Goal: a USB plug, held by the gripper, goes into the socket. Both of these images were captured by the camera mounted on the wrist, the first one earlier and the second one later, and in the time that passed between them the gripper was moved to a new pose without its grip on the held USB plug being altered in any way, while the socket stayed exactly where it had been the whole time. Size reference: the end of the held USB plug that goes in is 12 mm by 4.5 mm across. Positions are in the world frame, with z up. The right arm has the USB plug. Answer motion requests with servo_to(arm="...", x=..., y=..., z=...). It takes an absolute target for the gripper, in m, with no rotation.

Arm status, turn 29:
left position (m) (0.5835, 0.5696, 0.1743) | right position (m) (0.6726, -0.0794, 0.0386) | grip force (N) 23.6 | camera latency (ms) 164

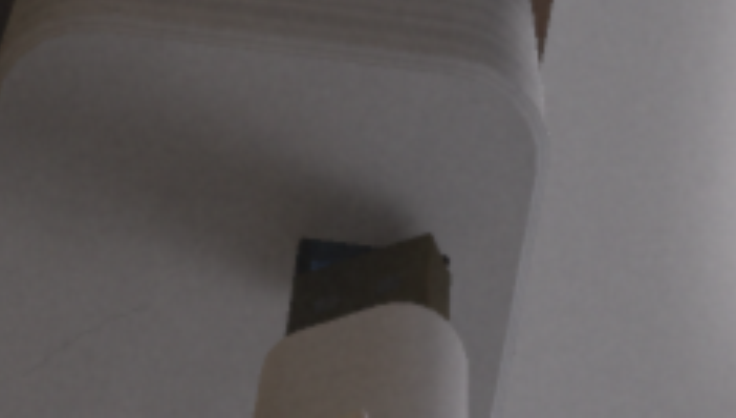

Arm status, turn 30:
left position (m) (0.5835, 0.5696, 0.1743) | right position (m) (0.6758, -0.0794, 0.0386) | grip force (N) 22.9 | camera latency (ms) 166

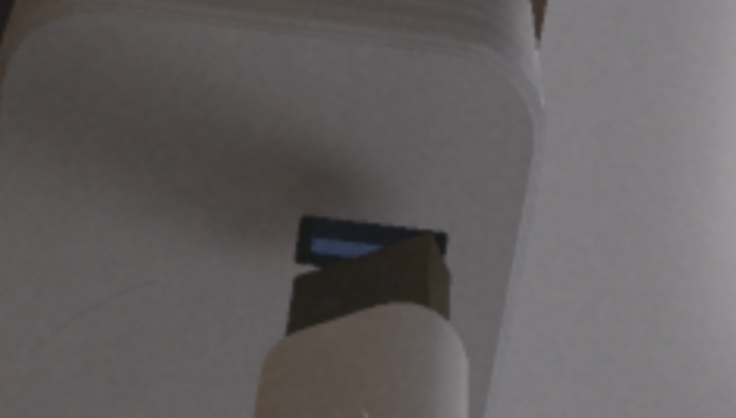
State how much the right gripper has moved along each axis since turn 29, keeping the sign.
(0.0032, 0.0000, 0.0000)
